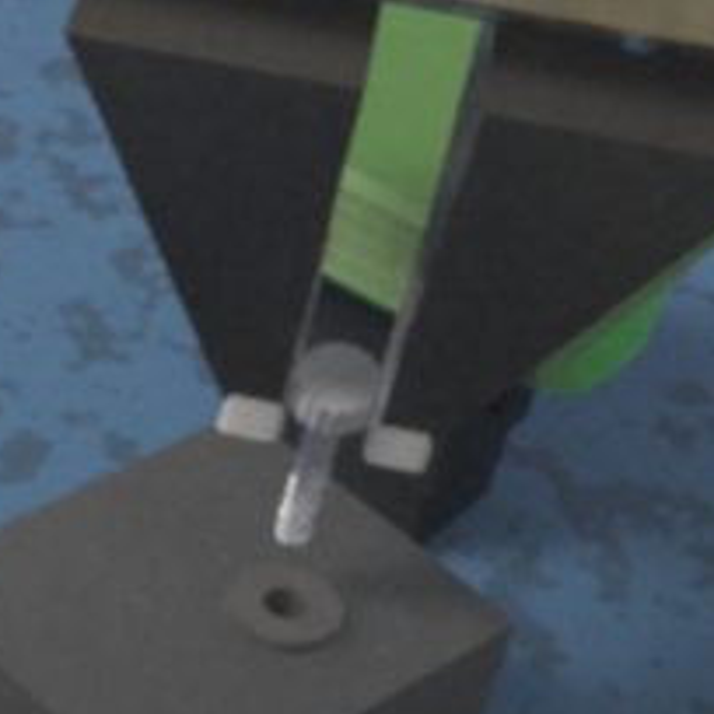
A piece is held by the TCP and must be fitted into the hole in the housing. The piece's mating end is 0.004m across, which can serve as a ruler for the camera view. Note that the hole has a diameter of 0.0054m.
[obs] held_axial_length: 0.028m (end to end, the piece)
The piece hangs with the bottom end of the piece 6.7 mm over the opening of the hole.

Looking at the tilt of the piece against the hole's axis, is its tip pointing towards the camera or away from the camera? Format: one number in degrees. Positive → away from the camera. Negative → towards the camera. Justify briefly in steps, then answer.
Tip at (292, 531)
20 mm back along its center line: (325, 422)
If it were straight, that would be at (329, 392)
The difference has a component of 25.7 px towards the camera
At about 5.53 px/mm, that's 25.7 / 5.53 = 4.6 mm
Its top leans asin(4.6 / 20) = 13° that way, so its tip points away from the camera
Answer: 13
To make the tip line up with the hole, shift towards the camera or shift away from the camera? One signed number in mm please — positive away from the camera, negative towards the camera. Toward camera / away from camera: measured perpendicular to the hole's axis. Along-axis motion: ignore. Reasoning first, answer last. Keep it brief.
Tip at (292, 531), hole at (285, 603)
Gap along the axis ≈ 6.7 mm
Pushed straight in, it lands at (280, 574)
Its miss has a component of 26.4 px away from the camera
Scale that way ≈ 5.54 px/mm
Offset = 26.4 / 5.54 = 4.8 mm
Answer: -4.8
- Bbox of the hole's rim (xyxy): [262, 587, 307, 618]
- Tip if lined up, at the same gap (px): (297, 560)
